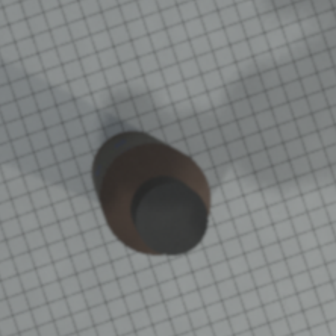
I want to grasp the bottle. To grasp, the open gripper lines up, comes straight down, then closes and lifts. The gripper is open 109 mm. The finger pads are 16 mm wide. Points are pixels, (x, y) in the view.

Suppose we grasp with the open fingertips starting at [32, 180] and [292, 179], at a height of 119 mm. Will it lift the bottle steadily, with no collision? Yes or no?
Yes
